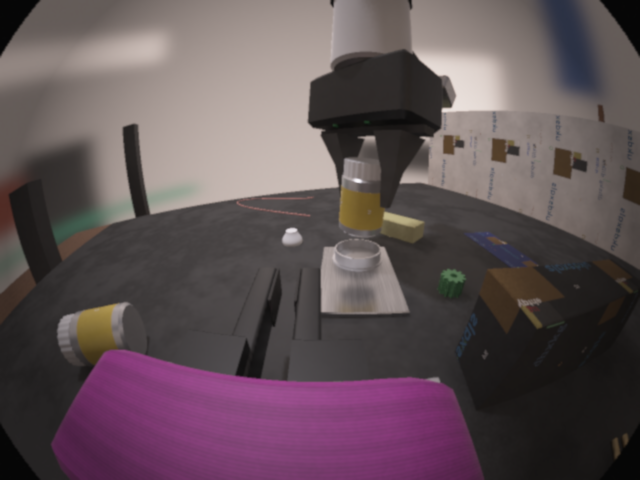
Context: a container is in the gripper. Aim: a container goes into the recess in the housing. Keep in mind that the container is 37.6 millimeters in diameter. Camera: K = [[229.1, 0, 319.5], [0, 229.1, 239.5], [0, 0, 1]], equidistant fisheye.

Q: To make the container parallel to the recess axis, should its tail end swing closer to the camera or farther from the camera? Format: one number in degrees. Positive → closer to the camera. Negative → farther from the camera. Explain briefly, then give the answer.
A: If it were straight, the container would be seen about 70° from end-on
It's seen about 66° from end-on
Its tail end leans 70 - 66 = 4° closer to the camera, so its leading end points farther from the camera
Answer: -4
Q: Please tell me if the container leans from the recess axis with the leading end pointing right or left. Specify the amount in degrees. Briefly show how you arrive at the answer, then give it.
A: Leading end at [360, 228]
50 mm back along its center line: [366, 171]
If it were straight, that would be at [360, 170]
The difference has a component of 5.2 px right
At about 1.24 px/mm, that's 5.2 / 1.24 = 4.2 mm
Its tail end leans asin(4.2 / 50) = 5° that way, so its leading end points left
Answer: 5° left
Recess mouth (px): [357, 248]
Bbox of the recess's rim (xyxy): [336, 239, 379, 258]
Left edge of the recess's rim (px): [336, 247]
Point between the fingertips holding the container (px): [363, 202]
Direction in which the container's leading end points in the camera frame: [-0.03, 0.88, 0.47]
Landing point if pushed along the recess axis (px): [359, 251]
